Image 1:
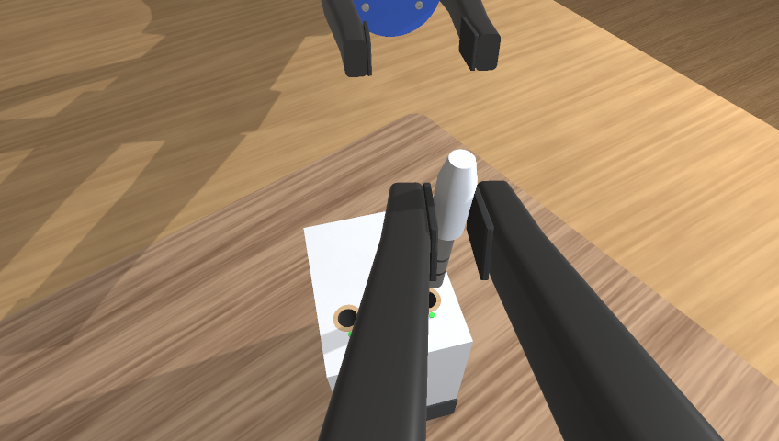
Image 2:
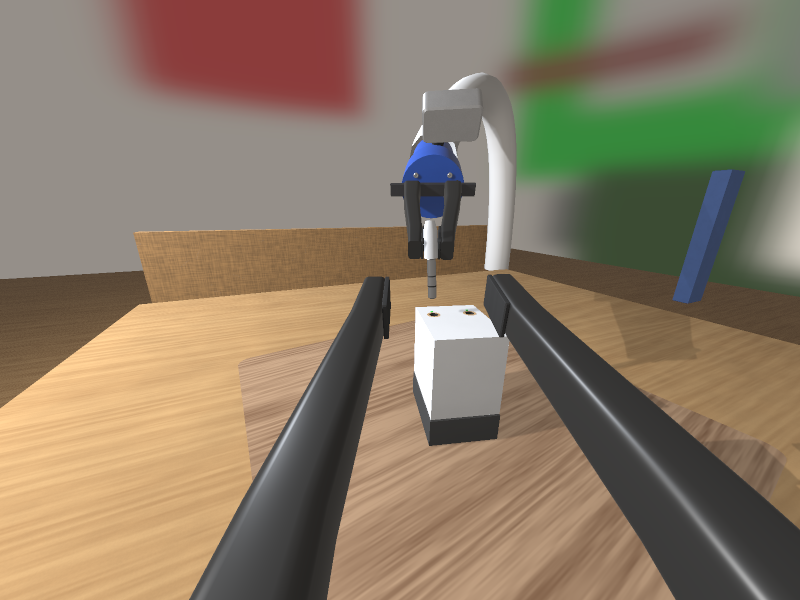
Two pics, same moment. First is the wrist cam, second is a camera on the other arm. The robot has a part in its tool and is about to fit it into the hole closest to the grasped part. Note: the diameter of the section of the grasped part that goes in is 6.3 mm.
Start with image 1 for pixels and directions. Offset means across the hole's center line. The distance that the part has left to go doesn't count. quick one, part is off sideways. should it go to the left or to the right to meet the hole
to the left

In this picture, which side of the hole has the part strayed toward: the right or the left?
It has strayed toward the right.

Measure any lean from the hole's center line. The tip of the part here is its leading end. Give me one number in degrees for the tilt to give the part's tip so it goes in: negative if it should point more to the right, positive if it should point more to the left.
-4°
